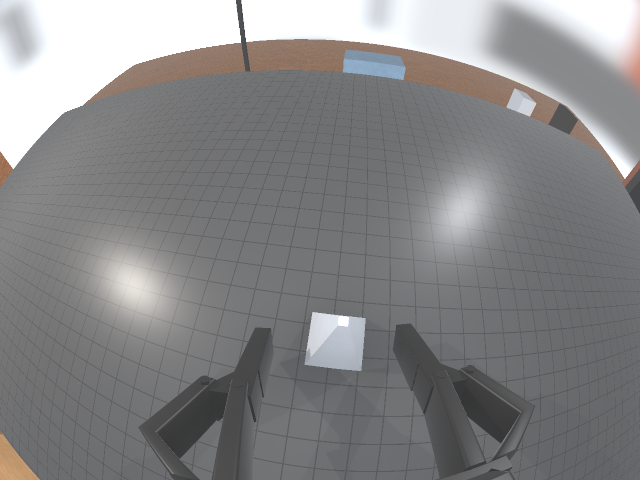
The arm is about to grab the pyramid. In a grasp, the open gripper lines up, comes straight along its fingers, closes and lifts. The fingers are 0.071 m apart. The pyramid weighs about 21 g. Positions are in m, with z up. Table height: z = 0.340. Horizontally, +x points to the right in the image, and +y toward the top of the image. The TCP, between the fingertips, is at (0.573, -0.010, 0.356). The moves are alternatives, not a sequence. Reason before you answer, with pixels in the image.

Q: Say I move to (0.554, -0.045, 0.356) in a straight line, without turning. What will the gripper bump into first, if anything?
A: Path of the gripper's tip: (334, 341) to (299, 402)
Height above the table: 0.016 m to 0.016 m
Nothing is in the way.
Answer: Nothing

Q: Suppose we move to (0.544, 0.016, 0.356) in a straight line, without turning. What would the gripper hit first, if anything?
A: Path of the gripper's tip: (334, 341) to (285, 299)
Height above the table: 0.016 m to 0.016 m
After 0.024 m, a finger hits the pyramid at (362, 326).
Answer: The pyramid

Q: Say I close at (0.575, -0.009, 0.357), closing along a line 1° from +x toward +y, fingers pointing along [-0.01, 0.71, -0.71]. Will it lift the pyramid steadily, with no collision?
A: Open fingertips: (275, 340) and (397, 336)
Their height above the table: 0.017 m
Way in: clear.
The fingers overlap it by 0.017 m from their tips.
Width at the pads: 0.028 m
Once gripped, the pads press on it about 20° from head-on.
Weight: about 21 g
Center of mass: (337, 336)
The pads can hold that.
Answer: Yes.

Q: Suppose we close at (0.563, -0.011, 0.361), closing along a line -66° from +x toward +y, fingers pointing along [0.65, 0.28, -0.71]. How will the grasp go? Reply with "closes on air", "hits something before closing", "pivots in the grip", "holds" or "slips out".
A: Open fingertips: (292, 287) and (343, 399)
Their height above the table: 0.021 m
Way in: clear.
The fingers overlap it by 0.005 m from their tips.
They meet a corner or a slope.
That's too steep for friction to hold.
Answer: slips out

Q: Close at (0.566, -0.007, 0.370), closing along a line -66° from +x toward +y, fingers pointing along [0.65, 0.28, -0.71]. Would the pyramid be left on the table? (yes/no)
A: Open fingertips: (296, 274) and (350, 391)
Their height above the table: 0.030 m
Way in: clear.
The fingers overlap it by 0.006 m from their tips.
They meet a corner or a slope.
That's too steep for friction to hold.
Answer: yes
